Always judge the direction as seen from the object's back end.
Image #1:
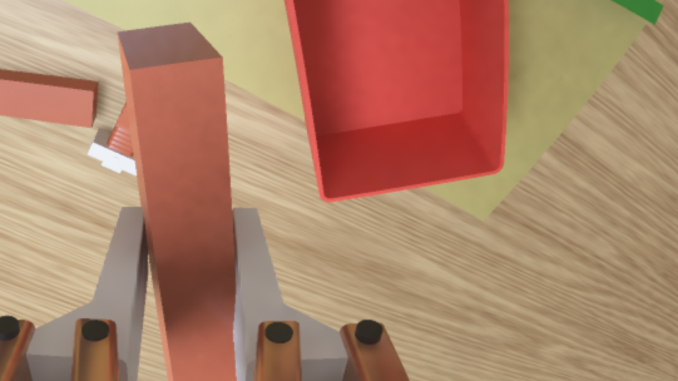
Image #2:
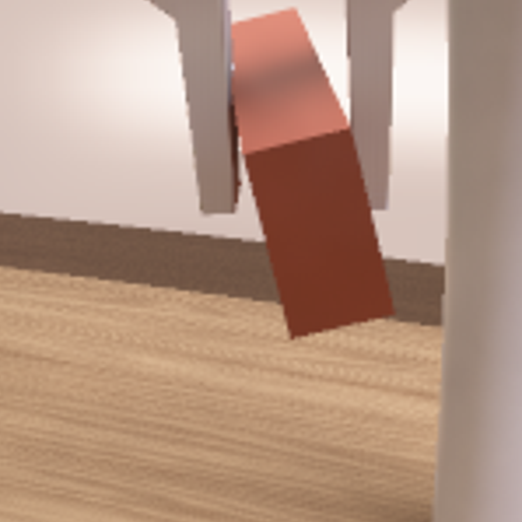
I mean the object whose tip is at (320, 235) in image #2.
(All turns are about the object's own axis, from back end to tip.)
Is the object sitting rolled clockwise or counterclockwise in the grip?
Clockwise
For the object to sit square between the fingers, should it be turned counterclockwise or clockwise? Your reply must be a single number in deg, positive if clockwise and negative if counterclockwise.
-11
